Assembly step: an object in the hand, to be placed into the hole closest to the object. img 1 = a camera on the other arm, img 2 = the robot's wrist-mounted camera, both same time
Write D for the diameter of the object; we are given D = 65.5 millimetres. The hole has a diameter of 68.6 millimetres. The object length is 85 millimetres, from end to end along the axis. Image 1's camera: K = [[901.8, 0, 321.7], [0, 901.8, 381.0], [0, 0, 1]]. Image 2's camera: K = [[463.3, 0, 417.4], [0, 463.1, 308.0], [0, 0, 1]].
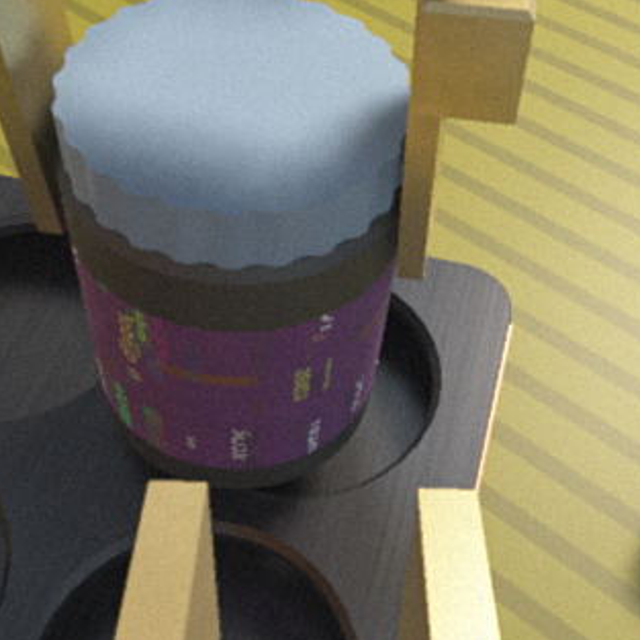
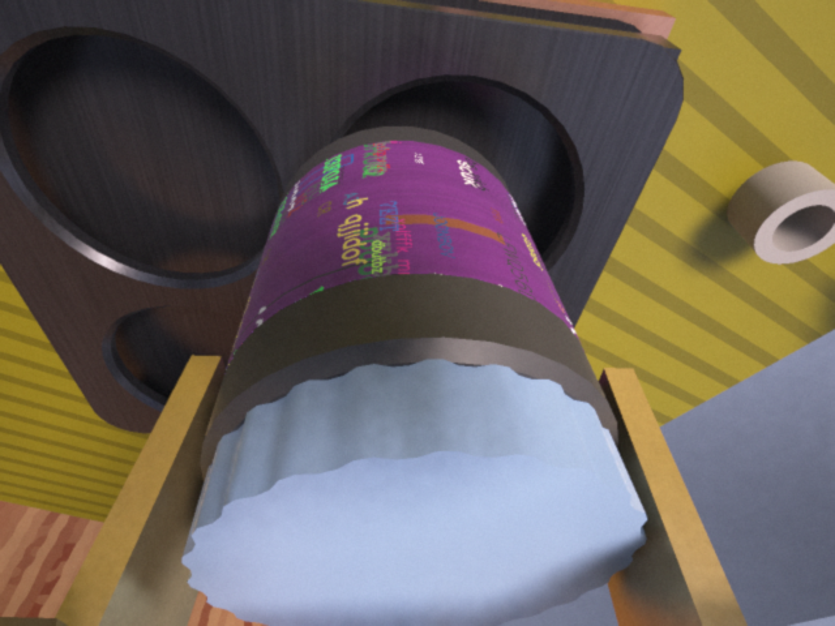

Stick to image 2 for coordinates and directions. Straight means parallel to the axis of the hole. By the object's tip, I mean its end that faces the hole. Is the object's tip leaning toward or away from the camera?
It's leaning away from the camera.
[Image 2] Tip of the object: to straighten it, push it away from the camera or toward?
Toward
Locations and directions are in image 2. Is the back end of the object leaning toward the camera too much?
Yes
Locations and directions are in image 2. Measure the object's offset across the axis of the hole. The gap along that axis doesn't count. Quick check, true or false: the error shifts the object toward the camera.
False
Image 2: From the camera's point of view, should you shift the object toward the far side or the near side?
The near side
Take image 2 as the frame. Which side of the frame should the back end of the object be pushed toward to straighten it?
Left
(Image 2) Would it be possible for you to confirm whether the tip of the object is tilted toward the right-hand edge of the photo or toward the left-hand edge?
It is tilted toward the left-hand edge.
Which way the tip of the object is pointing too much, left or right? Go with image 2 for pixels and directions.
It points too much to the left.
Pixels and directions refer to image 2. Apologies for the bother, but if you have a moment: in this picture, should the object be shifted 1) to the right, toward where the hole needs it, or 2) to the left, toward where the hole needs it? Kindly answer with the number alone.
1
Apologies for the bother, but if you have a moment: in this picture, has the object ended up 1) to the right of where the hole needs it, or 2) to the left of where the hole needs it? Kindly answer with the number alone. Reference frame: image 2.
2
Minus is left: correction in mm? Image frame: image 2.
14 mm
